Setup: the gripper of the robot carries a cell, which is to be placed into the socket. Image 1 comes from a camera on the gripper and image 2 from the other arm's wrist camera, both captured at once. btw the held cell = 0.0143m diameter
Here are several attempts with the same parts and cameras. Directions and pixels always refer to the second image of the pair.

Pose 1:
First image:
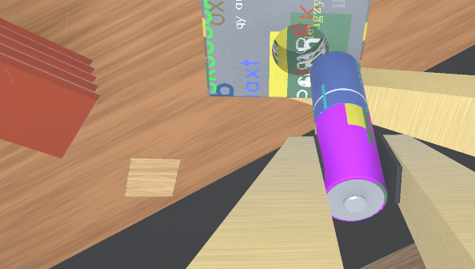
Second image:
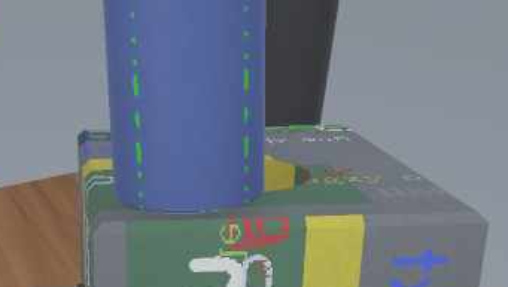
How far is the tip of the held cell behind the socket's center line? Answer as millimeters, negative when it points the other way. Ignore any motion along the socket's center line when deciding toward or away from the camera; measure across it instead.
-11.1
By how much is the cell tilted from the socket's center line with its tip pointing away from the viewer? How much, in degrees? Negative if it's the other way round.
-0.2
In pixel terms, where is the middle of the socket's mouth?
(235, 173)
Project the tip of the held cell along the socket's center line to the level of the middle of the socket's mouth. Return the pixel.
(188, 199)

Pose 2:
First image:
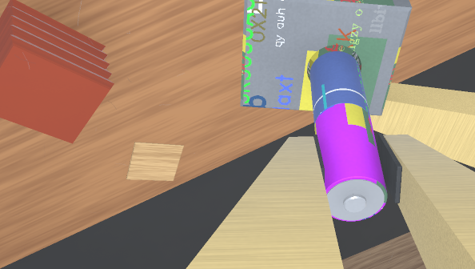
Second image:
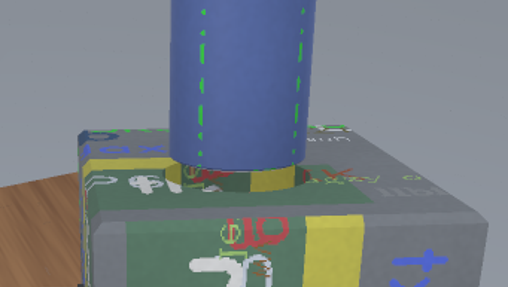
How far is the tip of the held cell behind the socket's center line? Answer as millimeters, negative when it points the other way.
0.0
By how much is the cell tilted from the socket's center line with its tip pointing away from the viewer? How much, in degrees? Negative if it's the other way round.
0.0
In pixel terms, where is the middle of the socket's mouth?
(235, 173)
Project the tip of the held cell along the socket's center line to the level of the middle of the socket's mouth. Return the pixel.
(235, 173)

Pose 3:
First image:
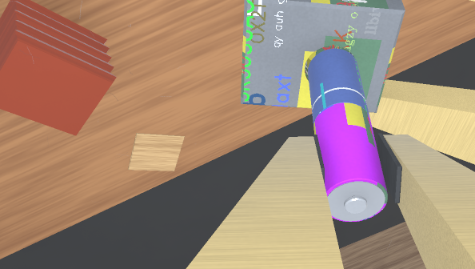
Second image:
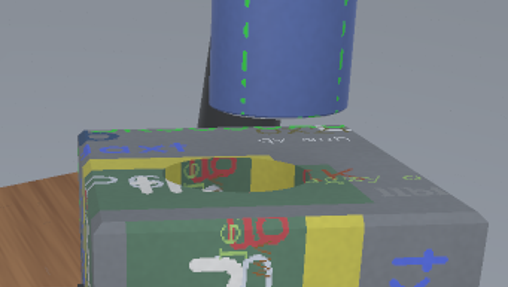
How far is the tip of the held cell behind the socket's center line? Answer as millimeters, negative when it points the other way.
1.5
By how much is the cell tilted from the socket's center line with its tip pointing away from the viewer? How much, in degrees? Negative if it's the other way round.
1.0
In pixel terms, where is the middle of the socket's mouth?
(235, 173)
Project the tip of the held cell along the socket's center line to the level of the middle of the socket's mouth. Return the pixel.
(273, 171)

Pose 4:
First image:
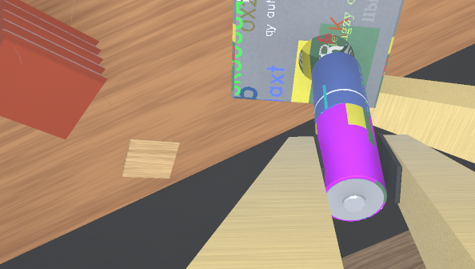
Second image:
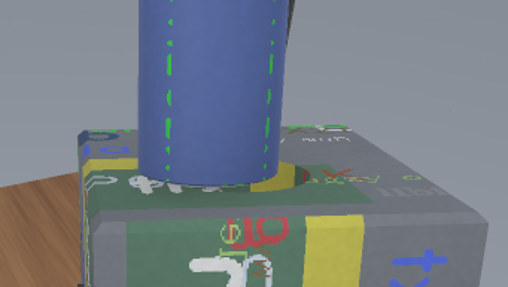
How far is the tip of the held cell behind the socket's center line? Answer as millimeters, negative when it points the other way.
-4.0
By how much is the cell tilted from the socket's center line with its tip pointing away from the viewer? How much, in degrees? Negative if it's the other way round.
-0.9
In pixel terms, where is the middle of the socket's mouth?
(235, 173)
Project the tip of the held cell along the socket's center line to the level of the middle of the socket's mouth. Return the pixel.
(207, 182)

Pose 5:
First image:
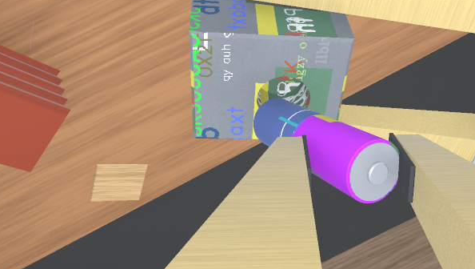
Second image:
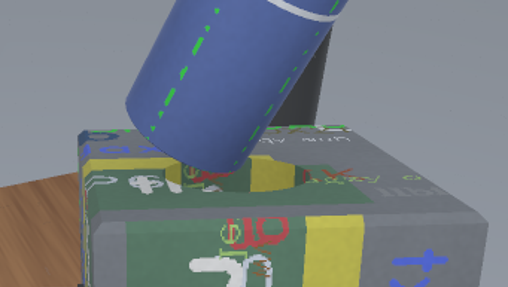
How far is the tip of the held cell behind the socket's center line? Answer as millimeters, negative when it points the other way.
1.5
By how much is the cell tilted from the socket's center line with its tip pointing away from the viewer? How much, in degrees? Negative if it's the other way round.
16.9
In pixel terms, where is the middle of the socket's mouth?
(235, 173)
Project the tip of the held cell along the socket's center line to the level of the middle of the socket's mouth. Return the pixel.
(183, 169)
